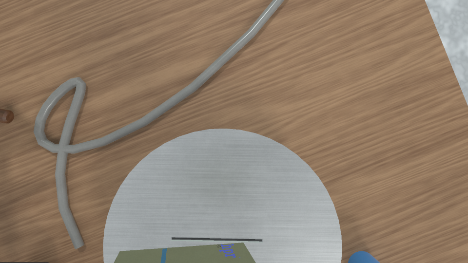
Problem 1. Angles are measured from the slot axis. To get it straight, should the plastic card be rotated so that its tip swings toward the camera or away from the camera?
Toward the camera
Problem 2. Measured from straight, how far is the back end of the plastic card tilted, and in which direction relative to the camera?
4°, toward the camera
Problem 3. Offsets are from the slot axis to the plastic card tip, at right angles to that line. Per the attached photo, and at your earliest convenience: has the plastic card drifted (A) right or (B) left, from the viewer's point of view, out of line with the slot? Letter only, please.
B
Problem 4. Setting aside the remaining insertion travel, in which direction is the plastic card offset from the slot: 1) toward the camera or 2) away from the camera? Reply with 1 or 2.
1
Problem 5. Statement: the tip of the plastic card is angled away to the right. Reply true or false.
false
